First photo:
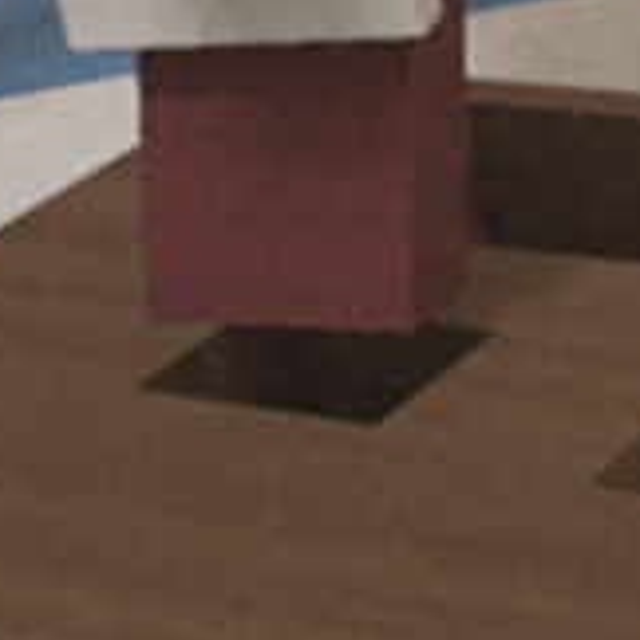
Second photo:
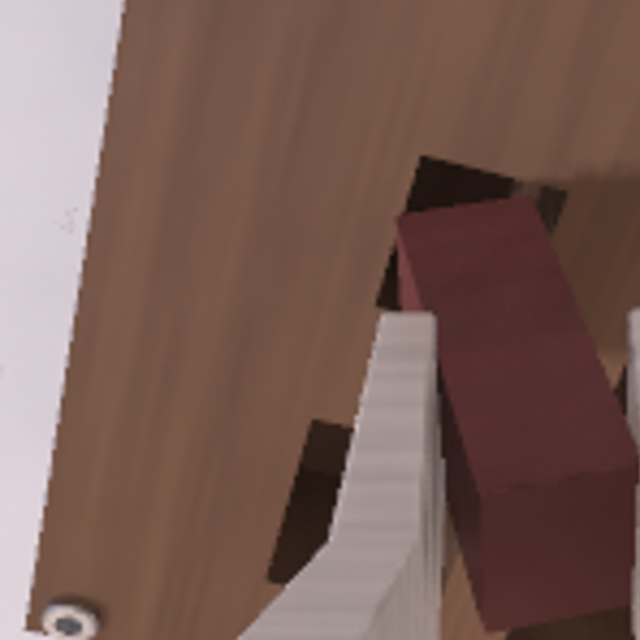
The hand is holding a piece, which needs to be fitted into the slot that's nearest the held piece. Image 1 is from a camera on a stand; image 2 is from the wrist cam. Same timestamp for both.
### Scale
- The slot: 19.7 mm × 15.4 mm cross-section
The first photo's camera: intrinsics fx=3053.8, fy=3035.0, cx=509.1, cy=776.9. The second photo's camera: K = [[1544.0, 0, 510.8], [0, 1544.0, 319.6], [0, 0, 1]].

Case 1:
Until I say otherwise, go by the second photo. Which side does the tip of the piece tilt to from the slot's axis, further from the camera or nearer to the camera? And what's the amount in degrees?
3° nearer

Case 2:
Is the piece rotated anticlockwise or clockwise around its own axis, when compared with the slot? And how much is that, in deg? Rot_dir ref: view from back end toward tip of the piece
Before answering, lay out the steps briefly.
Across its tip, its midline runs from (399, 285) to (530, 264)
Matched to the slot, that would run from (401, 269) to (527, 281)
So it's rolled about 18° anticlockwise
So: 18° anticlockwise

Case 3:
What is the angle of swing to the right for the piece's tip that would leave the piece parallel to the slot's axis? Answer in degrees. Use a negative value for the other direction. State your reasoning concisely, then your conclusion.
Tip at (465, 275)
30 mm back along its center line: (538, 486)
If it were straight, that would be at (456, 478)
The difference has a component of 82.4 px to the right
At about 11.55 px/mm, that's 82.4 / 11.55 = 7.1 mm
Its back end leans asin(7.1 / 30) = 14° that way, so its tip points to the left
So: 14
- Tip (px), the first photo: (309, 307)
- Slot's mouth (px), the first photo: (315, 359)
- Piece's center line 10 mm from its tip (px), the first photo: (306, 156)
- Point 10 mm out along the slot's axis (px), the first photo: (293, 220)
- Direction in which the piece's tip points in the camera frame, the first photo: [0.00, 0.94, 0.33]
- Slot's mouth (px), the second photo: (469, 251)
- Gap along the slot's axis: 3.9 mm
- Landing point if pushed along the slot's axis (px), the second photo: (466, 253)
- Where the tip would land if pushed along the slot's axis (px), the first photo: (318, 361)
